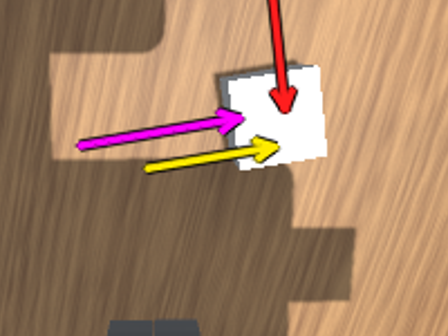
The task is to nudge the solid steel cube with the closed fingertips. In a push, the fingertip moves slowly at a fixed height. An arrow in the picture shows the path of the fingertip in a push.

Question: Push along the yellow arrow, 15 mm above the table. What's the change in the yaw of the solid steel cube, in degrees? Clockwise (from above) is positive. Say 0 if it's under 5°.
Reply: -44
